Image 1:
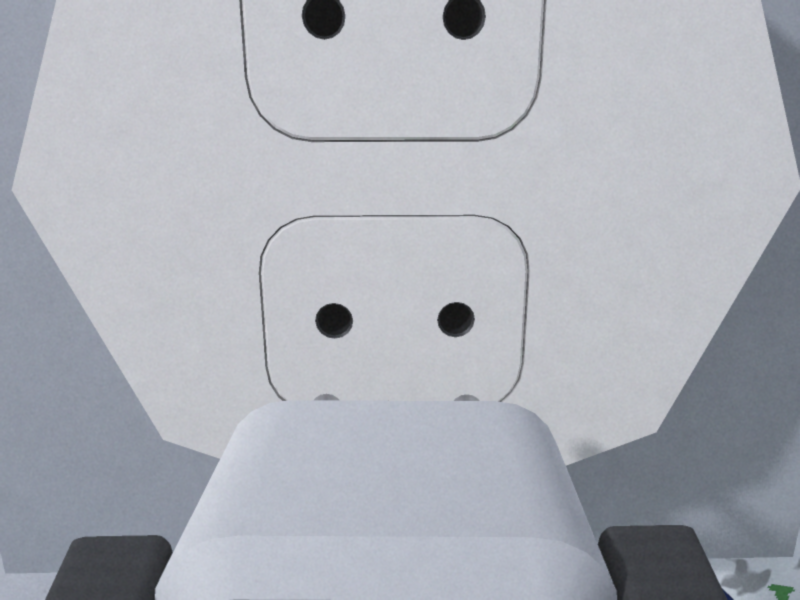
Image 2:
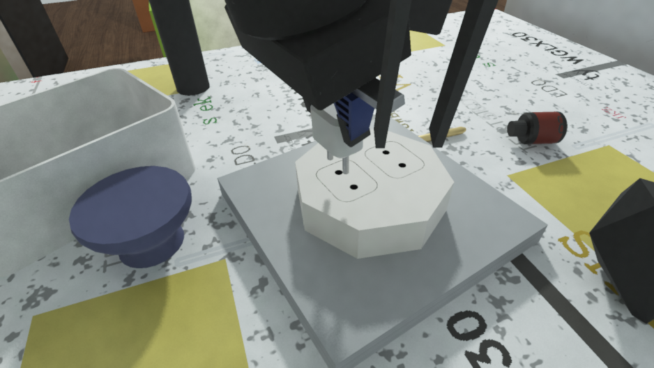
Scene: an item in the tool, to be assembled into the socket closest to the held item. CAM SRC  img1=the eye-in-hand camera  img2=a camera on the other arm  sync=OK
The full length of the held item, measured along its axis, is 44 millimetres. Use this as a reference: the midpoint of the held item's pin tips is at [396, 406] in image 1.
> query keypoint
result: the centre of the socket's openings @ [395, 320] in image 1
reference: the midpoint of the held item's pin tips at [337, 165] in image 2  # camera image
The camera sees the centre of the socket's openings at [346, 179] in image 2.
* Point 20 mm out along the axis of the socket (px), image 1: [398, 374]
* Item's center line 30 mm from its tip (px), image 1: [390, 556]
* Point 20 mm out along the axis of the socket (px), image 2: [346, 157]
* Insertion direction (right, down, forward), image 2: [0.02, 0.76, 0.65]
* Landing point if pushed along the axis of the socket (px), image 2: [337, 183]
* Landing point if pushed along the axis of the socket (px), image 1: [394, 361]
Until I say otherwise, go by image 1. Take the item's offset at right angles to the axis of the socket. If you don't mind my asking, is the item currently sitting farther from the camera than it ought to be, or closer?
farther
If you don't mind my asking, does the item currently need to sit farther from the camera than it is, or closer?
closer
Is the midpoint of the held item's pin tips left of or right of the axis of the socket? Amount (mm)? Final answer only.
0 mm
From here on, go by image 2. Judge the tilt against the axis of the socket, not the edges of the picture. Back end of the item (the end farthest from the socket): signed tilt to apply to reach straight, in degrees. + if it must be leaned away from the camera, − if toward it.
-2°
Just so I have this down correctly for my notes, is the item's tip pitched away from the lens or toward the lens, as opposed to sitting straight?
Toward
